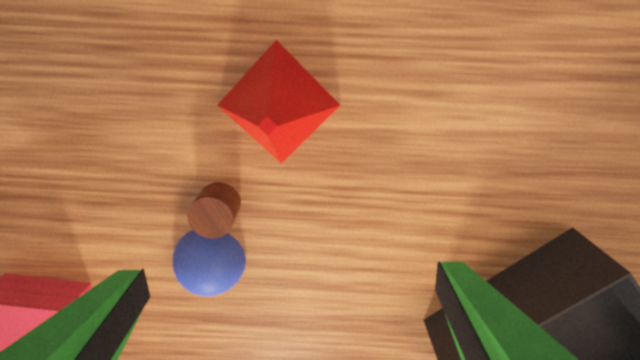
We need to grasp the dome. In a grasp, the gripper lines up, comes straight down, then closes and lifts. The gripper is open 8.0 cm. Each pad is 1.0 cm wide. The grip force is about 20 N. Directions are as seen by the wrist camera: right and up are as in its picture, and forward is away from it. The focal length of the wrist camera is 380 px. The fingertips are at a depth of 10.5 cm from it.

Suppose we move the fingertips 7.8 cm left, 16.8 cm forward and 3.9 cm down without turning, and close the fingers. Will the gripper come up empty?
No
